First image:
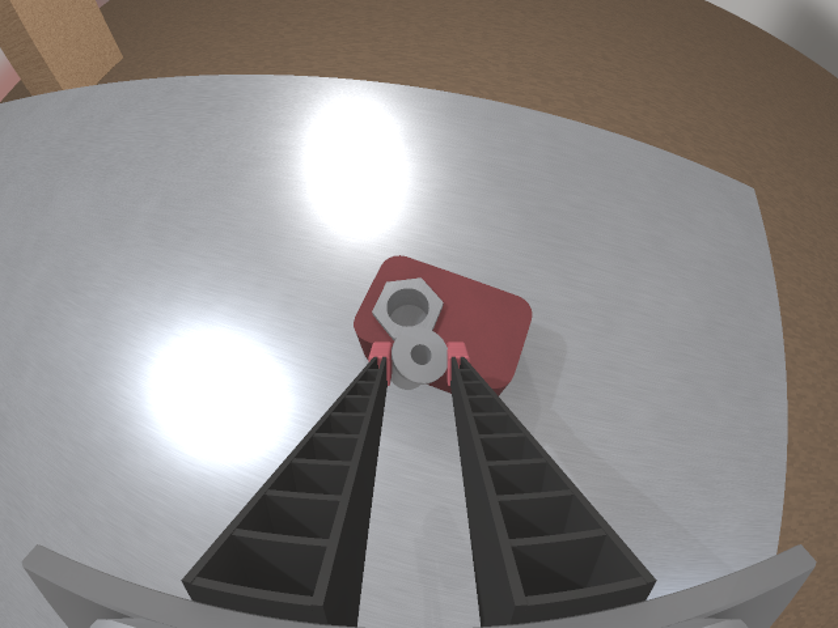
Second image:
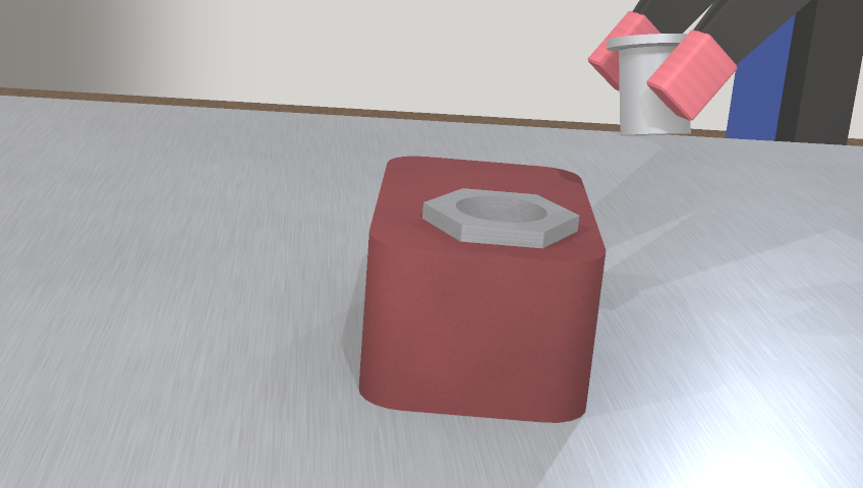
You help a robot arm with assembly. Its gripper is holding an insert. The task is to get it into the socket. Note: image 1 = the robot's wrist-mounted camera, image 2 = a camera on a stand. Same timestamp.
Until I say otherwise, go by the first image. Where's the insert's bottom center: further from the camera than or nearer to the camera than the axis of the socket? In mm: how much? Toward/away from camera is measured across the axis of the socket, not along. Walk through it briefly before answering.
The first image: bottom at (406, 371), socket at (407, 307)
The second image: bottom at (655, 134), socket at (501, 208)
Let g be the gap along the axis, d the offset away from the first image's camera, and s the offset to the right in the first image
s ≈ -2.4 mm
In the first image it looks -26.5 mm out along the axis: 0.42 g + 0.91 d + 0.01 s = -26.5
In the second image it looks 20.6 mm out along the axis: 0.96 g - 0.13 d + 0.23 s = 20.6
Solving: g = 17.0 mm, d = -37.0 mm
=> Nearer, 37.0 mm
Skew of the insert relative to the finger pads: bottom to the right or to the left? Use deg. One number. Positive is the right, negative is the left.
-15
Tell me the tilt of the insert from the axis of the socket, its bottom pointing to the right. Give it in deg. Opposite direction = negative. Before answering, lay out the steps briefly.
Bottom at (406, 371)
20 mm back along its center line: (419, 356)
If it were straight, that would be at (405, 356)
The difference has a component of 14.3 px to the right
At about 2.7 px/mm, that's 14.3 / 2.7 = 5.3 mm
Its top leans asin(5.3 / 20) = 15° that way, so its bottom points to the left
=> -15
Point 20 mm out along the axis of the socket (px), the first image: (406, 287)
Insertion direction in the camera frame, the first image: [0.00, 0.41, 0.91]
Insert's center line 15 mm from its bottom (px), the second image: (654, 69)
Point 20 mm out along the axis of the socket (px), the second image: (510, 121)
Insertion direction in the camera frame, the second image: [-0.08, 0.95, 0.30]
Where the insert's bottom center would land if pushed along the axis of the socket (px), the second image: (645, 204)
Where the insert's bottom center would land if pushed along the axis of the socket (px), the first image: (407, 381)
